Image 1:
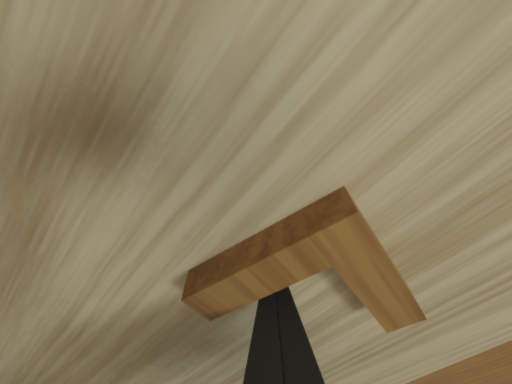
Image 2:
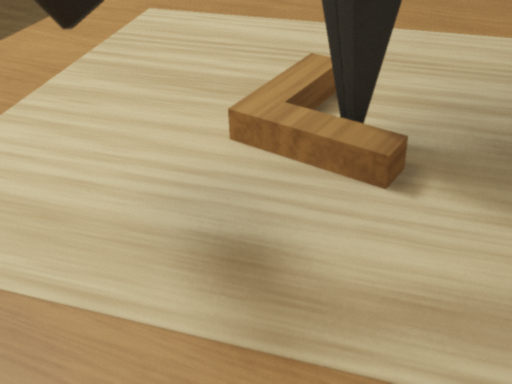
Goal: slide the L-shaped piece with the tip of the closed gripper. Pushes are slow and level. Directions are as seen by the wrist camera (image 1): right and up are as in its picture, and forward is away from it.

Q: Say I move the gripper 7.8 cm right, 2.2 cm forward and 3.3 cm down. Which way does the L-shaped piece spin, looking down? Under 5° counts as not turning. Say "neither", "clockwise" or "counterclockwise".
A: neither

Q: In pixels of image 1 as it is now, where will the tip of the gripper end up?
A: [410, 331]

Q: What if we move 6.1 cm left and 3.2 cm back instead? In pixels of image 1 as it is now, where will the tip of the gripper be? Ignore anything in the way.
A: [113, 317]

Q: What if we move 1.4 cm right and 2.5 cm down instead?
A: [304, 339]
